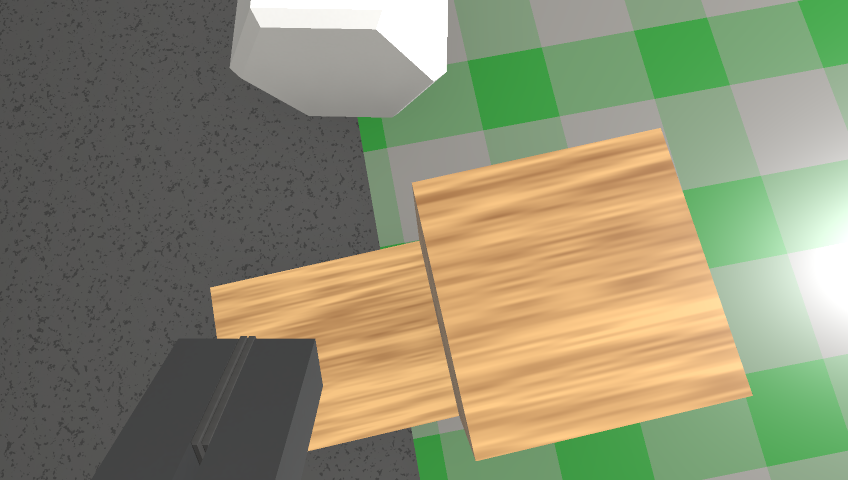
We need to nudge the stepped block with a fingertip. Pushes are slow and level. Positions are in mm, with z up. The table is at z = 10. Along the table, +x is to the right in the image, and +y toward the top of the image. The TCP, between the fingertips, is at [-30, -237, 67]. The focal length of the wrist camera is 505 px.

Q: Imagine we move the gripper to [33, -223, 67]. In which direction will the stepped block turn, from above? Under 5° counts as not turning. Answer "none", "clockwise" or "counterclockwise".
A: none
